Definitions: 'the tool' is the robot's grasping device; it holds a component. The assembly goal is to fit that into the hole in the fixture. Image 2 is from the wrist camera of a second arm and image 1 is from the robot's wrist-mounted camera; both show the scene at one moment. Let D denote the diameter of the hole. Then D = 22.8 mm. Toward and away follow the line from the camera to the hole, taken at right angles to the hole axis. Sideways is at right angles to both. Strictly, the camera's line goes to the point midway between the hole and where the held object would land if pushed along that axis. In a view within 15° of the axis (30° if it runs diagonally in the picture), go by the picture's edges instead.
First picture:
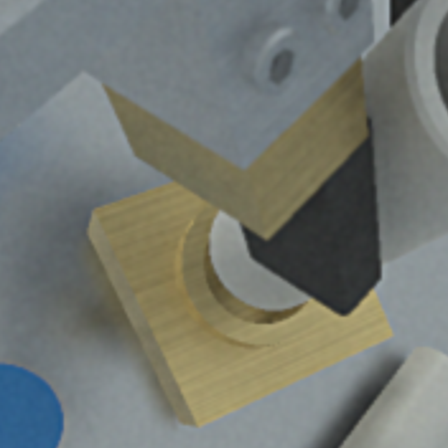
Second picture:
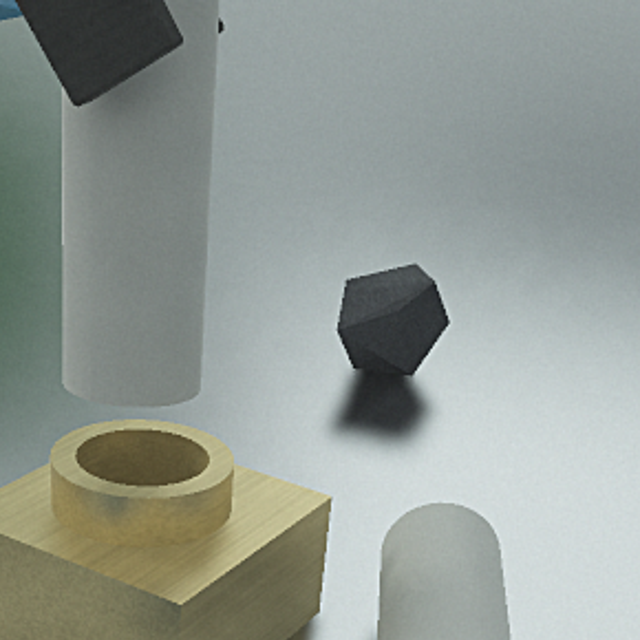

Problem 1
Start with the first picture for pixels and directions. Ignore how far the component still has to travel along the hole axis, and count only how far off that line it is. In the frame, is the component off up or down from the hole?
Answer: up
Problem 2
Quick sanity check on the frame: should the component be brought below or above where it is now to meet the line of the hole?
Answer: Below
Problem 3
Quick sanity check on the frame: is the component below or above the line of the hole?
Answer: Above
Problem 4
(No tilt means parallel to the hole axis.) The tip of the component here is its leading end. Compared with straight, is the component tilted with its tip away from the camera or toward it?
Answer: It's tilted with its tip toward the camera.
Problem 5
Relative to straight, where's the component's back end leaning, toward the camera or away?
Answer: It's leaning away from the camera.
